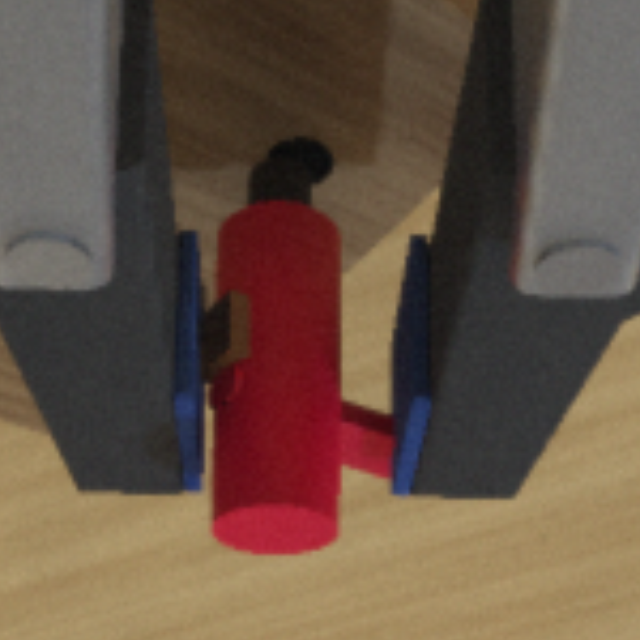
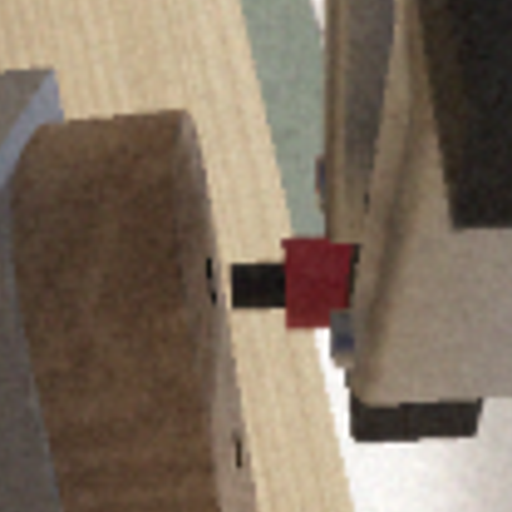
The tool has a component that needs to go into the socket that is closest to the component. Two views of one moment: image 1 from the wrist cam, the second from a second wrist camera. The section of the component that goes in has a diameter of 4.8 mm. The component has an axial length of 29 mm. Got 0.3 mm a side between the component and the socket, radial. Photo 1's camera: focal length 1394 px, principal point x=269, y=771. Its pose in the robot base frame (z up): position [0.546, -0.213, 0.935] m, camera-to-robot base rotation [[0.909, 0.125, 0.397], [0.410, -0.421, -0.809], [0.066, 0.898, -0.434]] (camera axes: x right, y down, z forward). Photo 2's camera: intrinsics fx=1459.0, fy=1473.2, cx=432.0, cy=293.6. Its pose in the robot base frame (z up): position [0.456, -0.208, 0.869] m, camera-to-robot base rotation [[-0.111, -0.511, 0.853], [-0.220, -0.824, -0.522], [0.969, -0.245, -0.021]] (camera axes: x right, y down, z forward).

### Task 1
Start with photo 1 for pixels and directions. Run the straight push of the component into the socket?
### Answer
No. Tilt the component's rear end 6.2° to the near side, pivoting on its tip. Shift the component 1.6 mm right and 0.8 mm to the far side. Then slide it straight in.

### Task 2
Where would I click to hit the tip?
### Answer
x=279, y=176

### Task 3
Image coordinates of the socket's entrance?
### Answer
x=299, y=163

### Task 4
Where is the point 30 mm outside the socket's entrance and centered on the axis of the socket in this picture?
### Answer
x=296, y=500

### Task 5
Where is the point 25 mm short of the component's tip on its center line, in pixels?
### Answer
x=276, y=475

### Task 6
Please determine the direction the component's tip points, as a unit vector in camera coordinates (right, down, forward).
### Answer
[0.01, -0.98, 0.22]

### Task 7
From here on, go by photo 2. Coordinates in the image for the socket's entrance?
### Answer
x=211, y=281

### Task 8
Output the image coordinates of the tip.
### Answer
x=230, y=287

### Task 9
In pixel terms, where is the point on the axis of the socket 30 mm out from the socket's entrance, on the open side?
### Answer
x=501, y=248

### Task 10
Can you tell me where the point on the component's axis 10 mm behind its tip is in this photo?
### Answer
x=328, y=282

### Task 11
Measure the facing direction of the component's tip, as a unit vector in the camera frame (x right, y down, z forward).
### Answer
[-0.99, 0.05, -0.13]

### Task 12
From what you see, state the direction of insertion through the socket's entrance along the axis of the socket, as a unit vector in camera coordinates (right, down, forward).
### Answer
[-0.99, 0.11, -0.04]

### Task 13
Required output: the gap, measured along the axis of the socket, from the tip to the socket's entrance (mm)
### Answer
2.0 mm

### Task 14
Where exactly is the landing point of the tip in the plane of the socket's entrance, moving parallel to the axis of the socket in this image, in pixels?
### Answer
x=210, y=289

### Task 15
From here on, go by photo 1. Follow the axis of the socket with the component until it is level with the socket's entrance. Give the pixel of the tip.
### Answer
x=279, y=155
